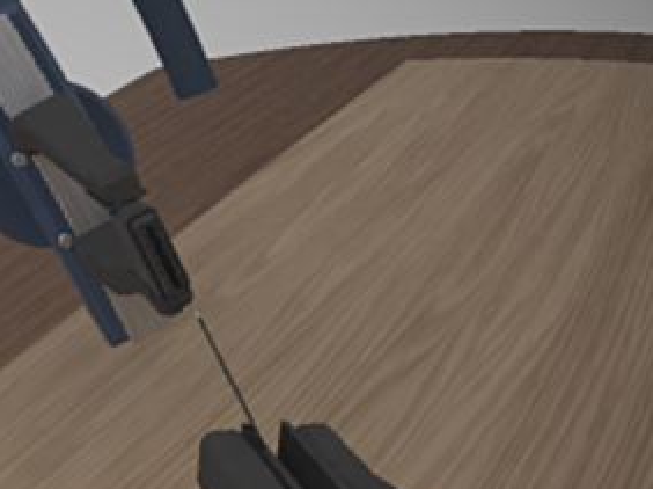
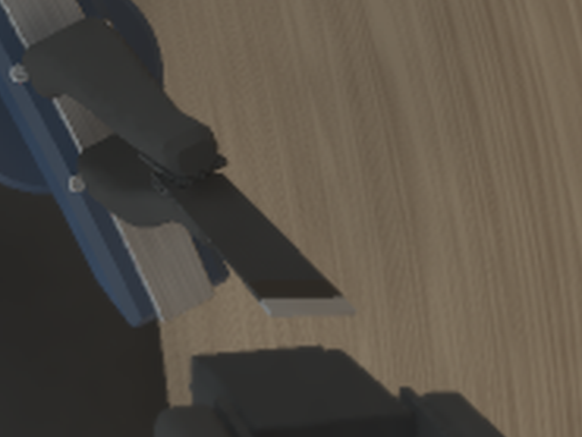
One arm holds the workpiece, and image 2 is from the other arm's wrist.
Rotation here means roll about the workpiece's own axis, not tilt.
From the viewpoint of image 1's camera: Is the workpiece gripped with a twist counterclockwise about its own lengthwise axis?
yes
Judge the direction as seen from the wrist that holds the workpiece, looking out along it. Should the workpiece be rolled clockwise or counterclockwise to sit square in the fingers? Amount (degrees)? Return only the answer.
clockwise, 28°
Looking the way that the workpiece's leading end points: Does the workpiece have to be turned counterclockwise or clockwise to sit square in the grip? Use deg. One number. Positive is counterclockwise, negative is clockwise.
-28
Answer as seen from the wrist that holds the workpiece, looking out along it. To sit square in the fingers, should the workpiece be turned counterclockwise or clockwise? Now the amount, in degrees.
clockwise, 28°
